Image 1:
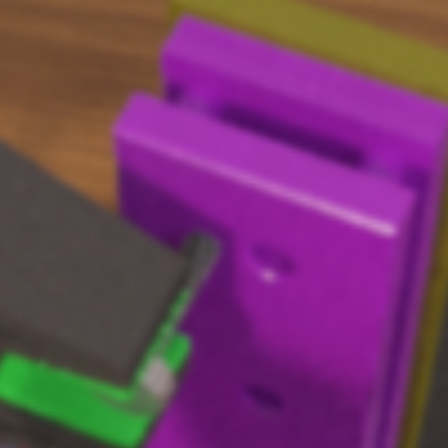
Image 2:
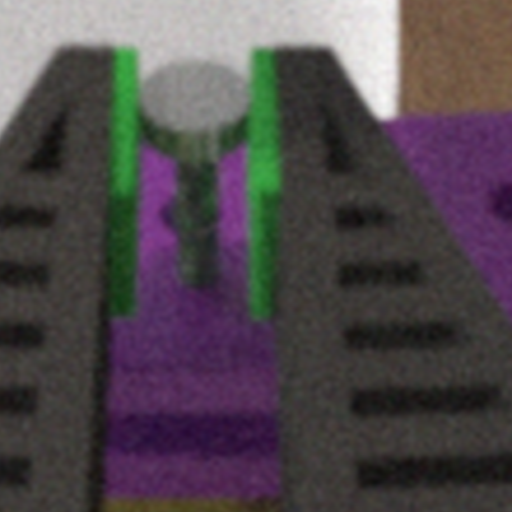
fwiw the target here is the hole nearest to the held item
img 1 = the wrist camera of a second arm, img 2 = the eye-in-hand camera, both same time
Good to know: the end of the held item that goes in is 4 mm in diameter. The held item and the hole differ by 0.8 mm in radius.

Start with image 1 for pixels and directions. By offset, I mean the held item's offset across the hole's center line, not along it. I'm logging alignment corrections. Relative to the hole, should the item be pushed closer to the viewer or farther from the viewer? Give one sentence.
It should be pushed closer to the viewer.
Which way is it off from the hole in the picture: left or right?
Left
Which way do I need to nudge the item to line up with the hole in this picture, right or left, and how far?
Right, 7.7 mm
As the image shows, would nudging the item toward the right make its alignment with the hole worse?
No
